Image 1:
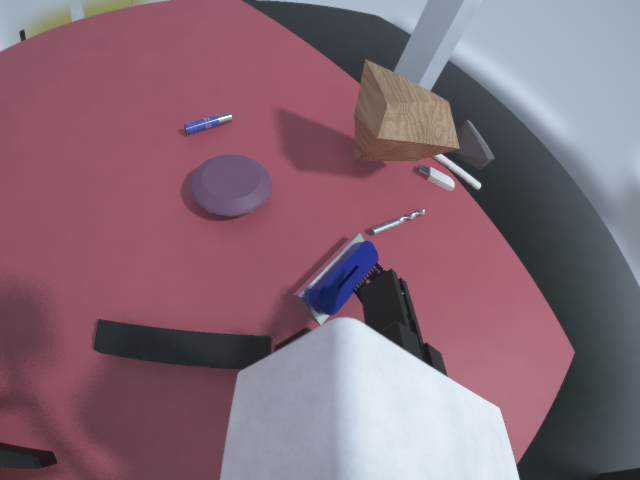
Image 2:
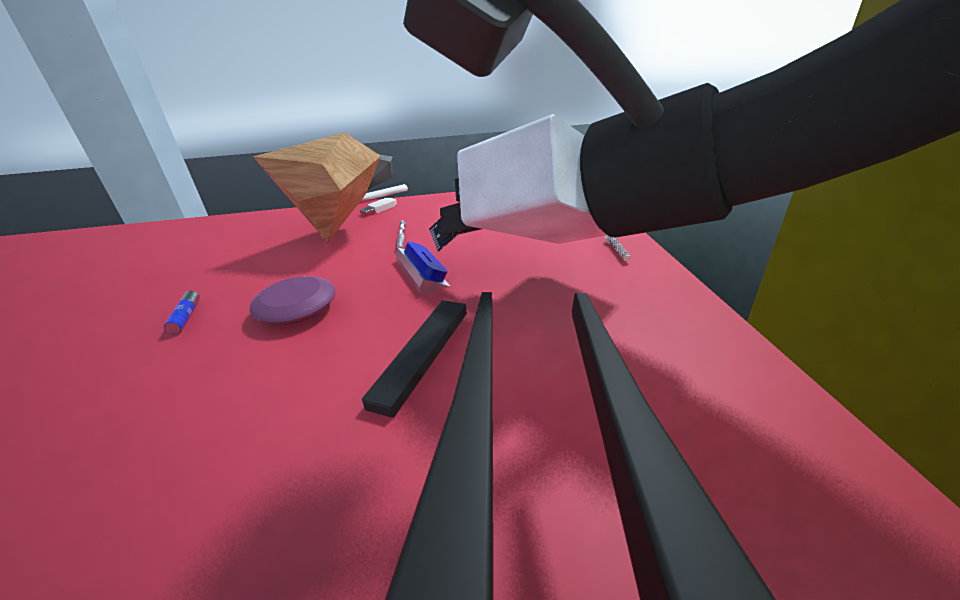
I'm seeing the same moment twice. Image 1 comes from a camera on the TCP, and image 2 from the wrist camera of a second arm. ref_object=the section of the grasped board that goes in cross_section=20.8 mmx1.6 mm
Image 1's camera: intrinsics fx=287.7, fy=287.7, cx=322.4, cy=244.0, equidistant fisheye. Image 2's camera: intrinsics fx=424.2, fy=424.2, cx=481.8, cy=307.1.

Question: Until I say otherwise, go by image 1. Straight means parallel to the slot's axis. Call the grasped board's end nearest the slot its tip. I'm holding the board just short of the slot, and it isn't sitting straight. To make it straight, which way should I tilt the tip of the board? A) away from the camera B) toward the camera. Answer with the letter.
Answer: B

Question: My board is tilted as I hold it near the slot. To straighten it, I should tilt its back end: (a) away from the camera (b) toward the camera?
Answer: a

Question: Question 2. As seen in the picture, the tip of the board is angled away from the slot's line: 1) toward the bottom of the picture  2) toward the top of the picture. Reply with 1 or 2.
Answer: 2

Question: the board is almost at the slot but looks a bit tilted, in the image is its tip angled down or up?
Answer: its tip is angled up.

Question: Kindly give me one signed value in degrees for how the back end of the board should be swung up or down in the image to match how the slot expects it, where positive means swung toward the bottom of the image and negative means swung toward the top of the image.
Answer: -24°

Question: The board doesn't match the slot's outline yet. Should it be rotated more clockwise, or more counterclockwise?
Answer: It should be rotated more clockwise.

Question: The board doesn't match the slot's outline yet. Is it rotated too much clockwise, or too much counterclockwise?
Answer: It's rotated too much counterclockwise.

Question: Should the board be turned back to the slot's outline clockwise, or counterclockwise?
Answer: clockwise
